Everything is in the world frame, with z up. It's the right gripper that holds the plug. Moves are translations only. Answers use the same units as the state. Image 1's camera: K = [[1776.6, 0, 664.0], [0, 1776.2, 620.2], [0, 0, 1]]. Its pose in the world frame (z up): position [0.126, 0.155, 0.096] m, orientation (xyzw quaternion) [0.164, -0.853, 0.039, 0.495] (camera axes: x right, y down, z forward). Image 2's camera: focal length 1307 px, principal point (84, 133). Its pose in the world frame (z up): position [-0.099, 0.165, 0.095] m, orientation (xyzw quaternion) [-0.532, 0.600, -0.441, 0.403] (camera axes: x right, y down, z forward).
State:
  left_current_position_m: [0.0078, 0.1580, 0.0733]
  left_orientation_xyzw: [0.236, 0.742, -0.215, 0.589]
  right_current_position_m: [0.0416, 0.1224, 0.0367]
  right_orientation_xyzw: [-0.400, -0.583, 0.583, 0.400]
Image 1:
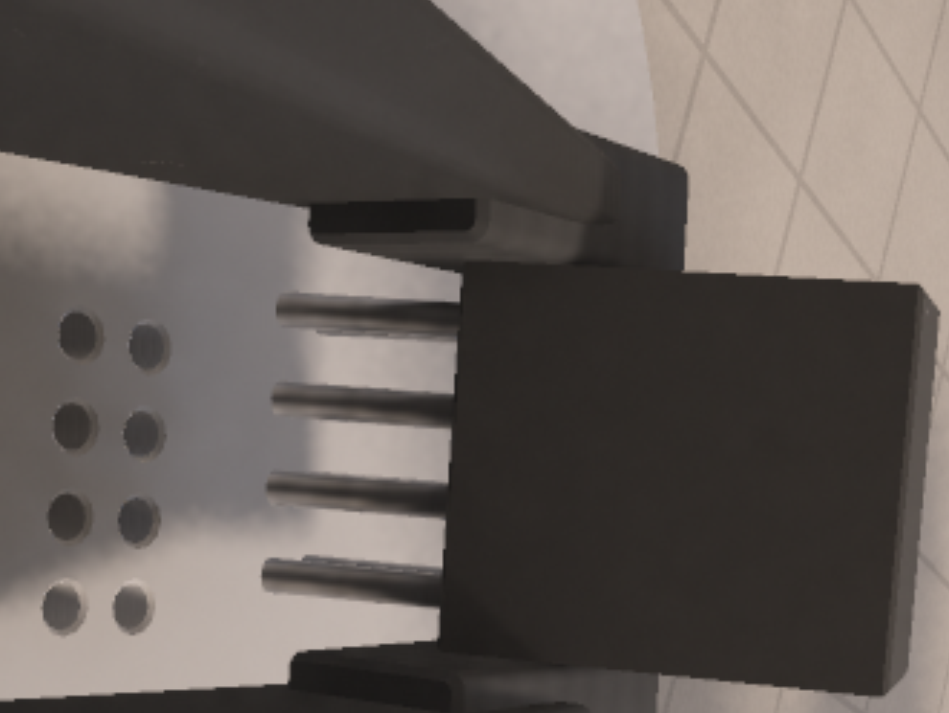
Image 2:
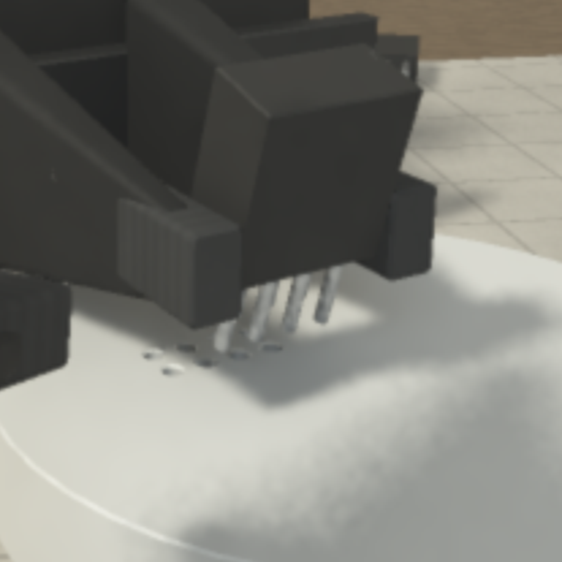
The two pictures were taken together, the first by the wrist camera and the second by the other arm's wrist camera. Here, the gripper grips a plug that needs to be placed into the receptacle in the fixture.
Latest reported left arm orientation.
[0.236, 0.742, -0.215, 0.589]

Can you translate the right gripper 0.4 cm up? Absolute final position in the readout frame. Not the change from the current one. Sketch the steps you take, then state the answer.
Now at [0.0416, 0.1224, 0.0367]
Move by [0.0000, 0.0000, 0.0040]
x: 0.0416 + 0.0000 = 0.0416
y: 0.1224 + 0.0000 = 0.1224
z: 0.0367 + 0.0040 = 0.0407
So: [0.0416, 0.1224, 0.0407]

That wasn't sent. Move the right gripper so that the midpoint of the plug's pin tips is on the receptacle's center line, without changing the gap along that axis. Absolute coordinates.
[0.0479, 0.1274, 0.0367]
